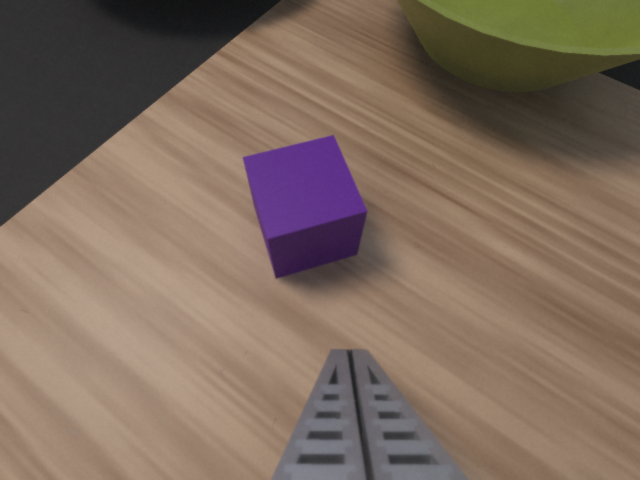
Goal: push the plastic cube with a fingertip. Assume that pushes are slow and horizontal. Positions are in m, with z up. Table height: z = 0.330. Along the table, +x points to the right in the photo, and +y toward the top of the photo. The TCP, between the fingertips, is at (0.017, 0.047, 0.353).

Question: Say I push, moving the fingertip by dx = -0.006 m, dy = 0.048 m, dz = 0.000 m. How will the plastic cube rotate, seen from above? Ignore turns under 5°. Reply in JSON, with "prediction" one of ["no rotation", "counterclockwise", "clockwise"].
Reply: {"prediction": "counterclockwise"}

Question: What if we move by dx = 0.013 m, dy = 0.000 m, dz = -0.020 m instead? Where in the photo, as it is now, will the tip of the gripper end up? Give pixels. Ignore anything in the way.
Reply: (382, 380)

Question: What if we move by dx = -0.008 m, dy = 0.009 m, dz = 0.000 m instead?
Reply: (318, 336)
